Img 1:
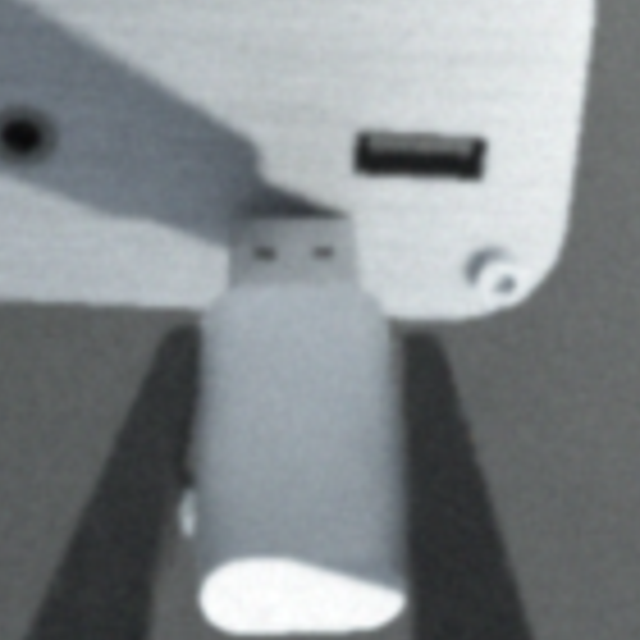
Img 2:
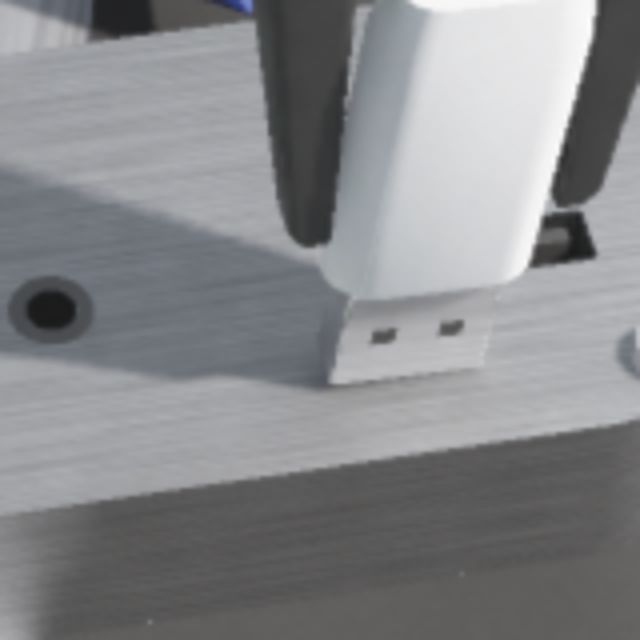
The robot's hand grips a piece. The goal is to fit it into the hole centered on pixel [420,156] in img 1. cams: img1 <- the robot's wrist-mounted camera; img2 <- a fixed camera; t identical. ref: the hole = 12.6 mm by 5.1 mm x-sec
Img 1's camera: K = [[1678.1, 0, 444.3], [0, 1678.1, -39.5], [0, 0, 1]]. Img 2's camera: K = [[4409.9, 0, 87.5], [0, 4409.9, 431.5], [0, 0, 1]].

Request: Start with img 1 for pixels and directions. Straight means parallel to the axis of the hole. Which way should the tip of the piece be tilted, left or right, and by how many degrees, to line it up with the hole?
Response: Right, 4 degrees

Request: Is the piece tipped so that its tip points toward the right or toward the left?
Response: Its tip points toward the left.

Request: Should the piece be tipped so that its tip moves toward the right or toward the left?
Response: Its tip should move toward the right.

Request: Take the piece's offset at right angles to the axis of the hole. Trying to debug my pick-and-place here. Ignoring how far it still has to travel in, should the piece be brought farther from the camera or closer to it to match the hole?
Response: Closer

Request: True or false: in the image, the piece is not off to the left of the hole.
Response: False
